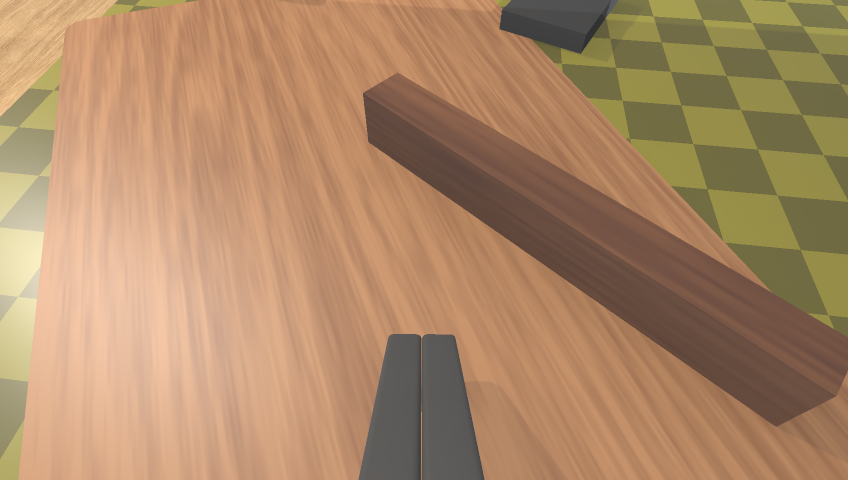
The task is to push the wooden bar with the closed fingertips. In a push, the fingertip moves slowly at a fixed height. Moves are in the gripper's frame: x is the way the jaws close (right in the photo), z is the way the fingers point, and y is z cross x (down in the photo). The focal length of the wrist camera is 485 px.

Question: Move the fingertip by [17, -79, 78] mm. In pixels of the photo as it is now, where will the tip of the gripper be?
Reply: [459, 125]

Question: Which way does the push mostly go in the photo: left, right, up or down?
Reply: up

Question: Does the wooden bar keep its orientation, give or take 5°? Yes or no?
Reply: No

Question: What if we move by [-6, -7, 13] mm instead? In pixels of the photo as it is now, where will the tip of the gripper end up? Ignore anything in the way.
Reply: [403, 315]
